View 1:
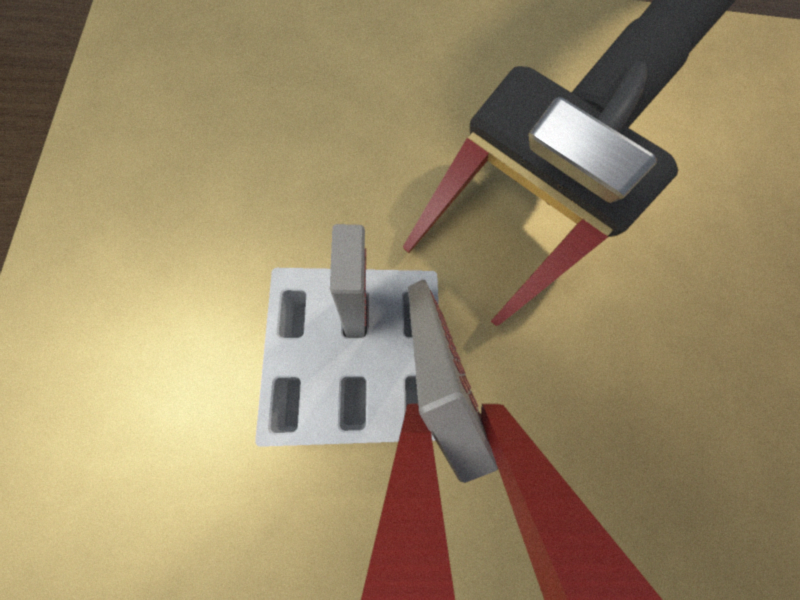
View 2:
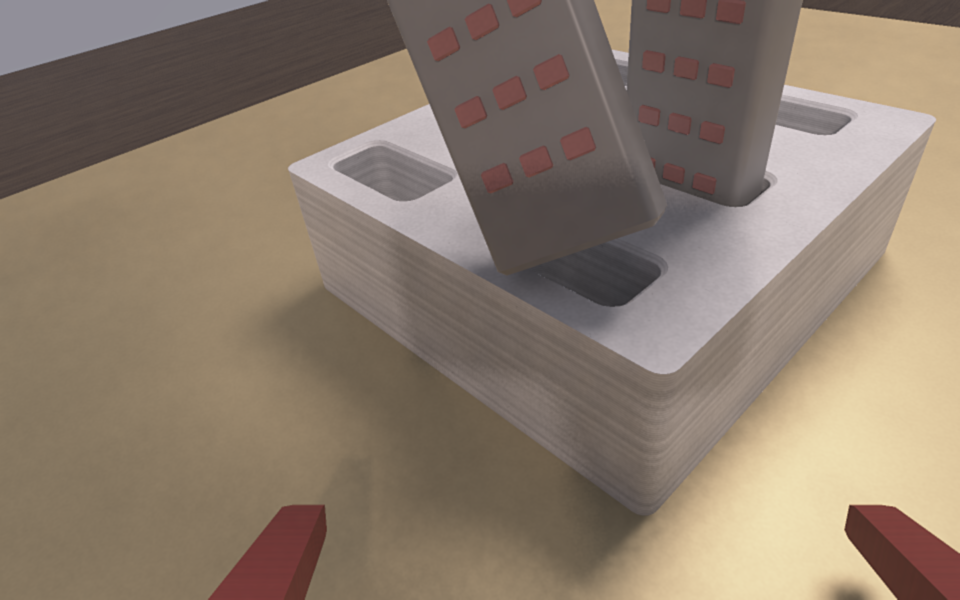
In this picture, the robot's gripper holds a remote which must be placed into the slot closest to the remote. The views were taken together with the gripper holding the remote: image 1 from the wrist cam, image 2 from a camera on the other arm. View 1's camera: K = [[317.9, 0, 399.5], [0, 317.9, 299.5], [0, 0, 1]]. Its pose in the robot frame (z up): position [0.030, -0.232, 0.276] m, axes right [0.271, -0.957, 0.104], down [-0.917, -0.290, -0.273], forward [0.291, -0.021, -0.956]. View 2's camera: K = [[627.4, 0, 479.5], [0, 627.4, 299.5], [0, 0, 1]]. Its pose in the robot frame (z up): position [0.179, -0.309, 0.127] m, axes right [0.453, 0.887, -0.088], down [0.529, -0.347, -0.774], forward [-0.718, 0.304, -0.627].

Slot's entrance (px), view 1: (415, 313)
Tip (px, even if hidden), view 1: (425, 300)
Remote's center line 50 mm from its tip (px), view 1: (432, 327)
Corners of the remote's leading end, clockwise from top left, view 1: (409, 287), (423, 280), (440, 314), (426, 320)
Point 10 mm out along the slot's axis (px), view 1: (417, 310)
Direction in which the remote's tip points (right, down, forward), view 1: [0.00, -0.29, 0.96]
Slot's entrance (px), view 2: (571, 252)
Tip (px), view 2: (582, 245)
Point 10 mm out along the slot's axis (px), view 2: (571, 209)
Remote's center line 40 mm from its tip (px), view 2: (500, 30)
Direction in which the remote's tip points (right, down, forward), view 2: [0.38, 0.91, 0.15]
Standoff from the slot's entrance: 8.2 mm
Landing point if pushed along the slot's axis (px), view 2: (582, 281)
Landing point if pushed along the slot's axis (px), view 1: (423, 303)
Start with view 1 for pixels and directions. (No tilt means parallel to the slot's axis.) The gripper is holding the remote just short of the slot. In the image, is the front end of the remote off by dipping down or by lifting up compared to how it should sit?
up
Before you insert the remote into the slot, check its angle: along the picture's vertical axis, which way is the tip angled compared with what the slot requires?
Up
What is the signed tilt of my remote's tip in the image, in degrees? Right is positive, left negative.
5.0°
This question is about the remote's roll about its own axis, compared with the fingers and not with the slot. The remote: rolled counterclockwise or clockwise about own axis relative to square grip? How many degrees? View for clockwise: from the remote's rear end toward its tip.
Counterclockwise, 27.2°
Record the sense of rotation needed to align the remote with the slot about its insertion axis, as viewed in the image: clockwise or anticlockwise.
clockwise
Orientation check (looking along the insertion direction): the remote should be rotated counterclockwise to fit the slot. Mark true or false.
False
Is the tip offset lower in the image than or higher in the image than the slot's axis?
Higher
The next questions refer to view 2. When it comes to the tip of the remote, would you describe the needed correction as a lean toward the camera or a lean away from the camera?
Away
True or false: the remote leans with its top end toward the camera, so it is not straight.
False
